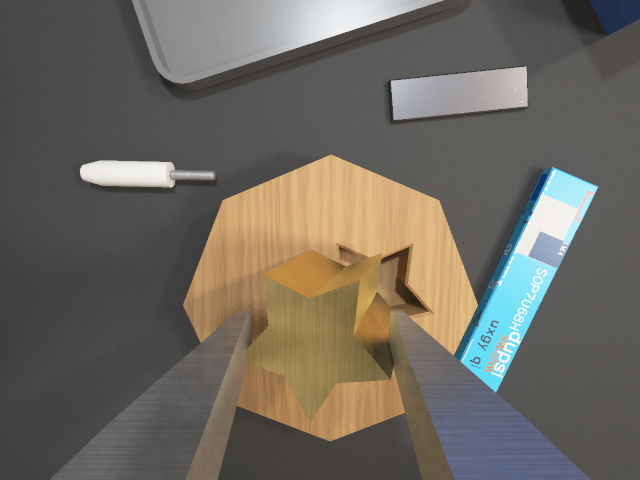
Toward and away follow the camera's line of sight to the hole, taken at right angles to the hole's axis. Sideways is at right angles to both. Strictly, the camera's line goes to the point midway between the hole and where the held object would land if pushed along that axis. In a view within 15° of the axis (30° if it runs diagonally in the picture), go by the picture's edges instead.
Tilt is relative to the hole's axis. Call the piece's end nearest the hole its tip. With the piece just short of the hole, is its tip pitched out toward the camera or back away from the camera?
Back away from the camera

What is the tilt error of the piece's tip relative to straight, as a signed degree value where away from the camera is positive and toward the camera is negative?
+6°

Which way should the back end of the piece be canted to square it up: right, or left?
It should be canted right.

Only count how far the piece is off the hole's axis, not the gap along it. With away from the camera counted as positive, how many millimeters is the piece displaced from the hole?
-4.1 mm

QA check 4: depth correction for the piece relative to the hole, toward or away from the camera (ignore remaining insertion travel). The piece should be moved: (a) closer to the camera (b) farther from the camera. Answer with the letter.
b

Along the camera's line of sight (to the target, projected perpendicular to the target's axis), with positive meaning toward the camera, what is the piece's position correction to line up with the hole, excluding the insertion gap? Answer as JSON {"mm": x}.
{"mm": -4.1}

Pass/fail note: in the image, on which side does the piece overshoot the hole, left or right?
Left
